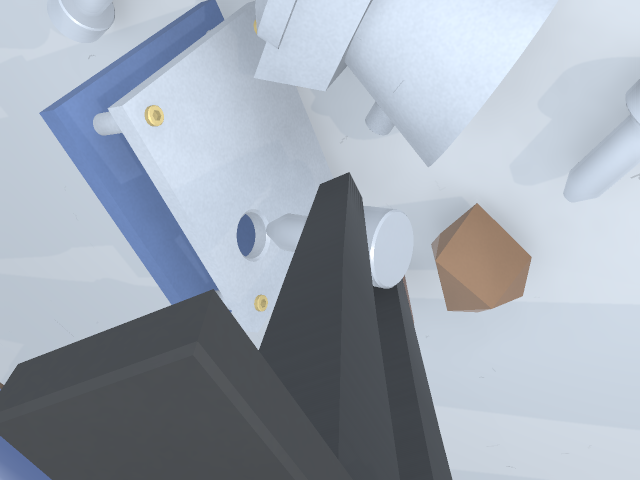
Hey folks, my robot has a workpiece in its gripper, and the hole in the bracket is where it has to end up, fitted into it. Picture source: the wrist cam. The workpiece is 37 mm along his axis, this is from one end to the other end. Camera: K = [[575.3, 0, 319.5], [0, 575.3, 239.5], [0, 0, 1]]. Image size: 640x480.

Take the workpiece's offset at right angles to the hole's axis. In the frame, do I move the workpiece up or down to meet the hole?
down

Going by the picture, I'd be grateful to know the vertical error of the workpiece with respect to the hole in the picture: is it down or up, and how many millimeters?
Up, 1.5 mm

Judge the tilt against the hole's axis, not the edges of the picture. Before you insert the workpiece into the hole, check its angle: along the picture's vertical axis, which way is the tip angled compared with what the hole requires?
Up

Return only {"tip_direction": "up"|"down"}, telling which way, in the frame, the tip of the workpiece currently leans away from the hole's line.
{"tip_direction": "up"}

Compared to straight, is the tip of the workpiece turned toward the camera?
No

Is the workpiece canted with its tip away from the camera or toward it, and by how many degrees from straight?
Tip away from the camera, 5°
